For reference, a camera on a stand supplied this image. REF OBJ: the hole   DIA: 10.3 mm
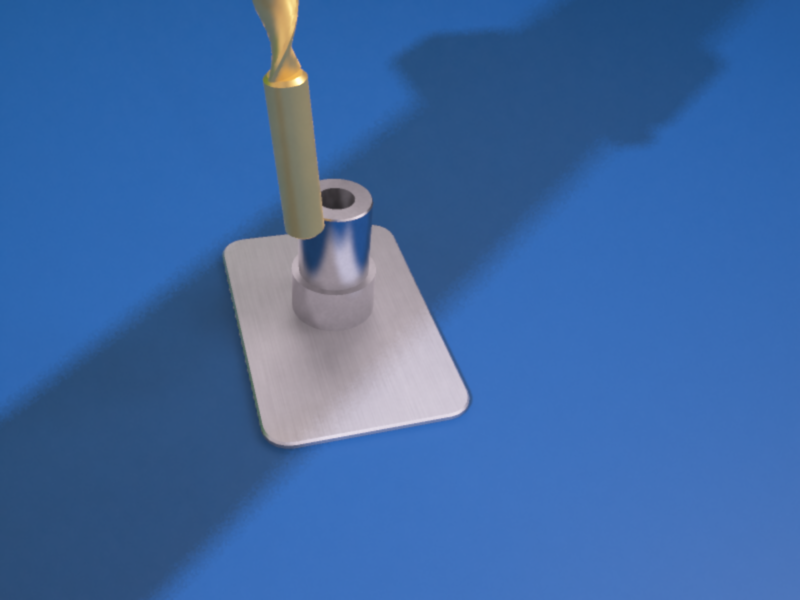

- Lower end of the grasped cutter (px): (305, 229)
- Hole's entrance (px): (336, 198)
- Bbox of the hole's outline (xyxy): [316, 187, 355, 209]
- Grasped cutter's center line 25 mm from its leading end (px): (293, 139)
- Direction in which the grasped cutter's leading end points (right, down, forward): [0.03, 0.76, 0.65]
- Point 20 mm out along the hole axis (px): (338, 132)
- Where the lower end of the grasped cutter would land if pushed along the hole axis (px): (305, 245)
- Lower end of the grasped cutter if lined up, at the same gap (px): (336, 183)

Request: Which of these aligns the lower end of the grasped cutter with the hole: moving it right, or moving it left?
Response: Right

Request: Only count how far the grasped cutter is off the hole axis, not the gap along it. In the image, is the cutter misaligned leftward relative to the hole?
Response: Yes

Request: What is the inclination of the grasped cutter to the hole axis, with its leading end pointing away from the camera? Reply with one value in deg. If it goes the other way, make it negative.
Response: -1

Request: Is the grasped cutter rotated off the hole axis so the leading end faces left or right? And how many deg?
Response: 6° right

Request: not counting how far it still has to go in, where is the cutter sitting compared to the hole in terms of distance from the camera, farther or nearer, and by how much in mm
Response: nearer, 20.7 mm
